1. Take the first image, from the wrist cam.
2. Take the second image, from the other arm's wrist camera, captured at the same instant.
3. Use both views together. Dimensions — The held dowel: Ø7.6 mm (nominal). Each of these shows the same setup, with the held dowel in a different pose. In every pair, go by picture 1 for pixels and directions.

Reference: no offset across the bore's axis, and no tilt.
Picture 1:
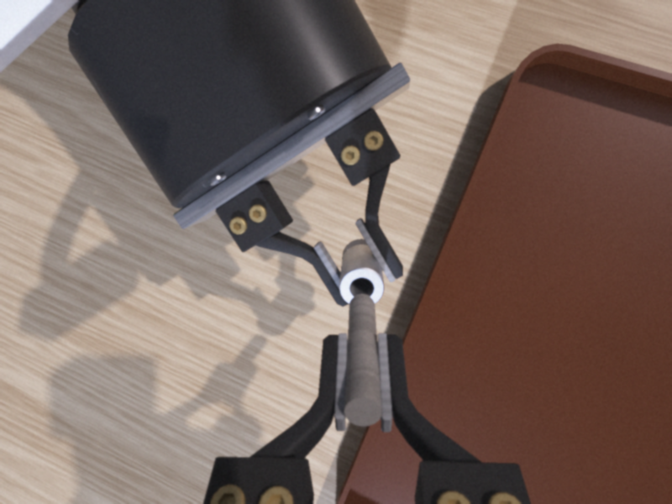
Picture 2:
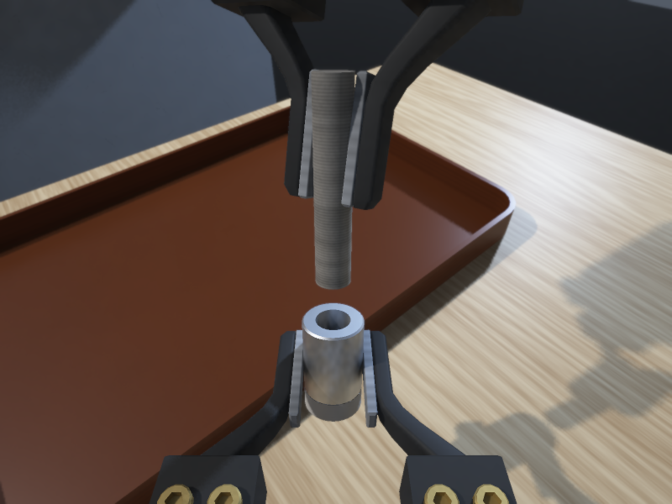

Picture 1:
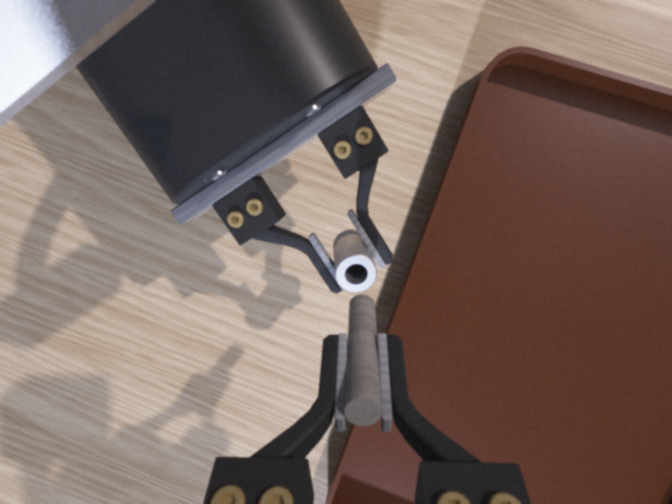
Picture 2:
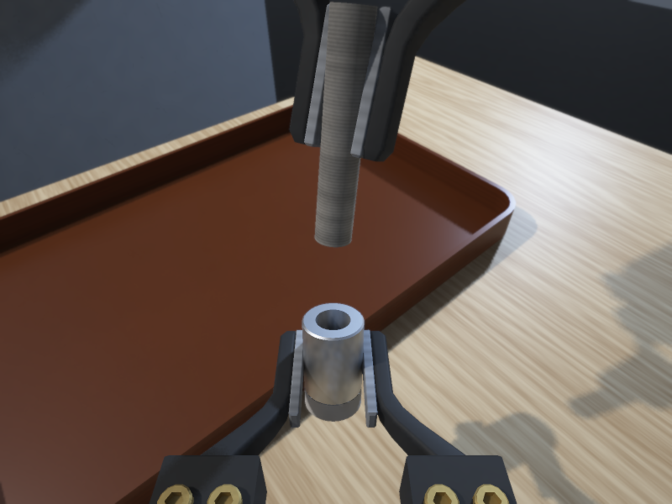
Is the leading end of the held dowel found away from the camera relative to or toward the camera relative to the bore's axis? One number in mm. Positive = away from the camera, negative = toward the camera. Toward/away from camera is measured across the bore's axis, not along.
0

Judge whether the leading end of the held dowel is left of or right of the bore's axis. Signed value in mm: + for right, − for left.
0

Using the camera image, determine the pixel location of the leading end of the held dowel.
(361, 305)

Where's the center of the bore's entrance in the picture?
(356, 274)

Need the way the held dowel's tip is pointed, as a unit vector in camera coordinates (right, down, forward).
[0.06, -0.40, 0.91]
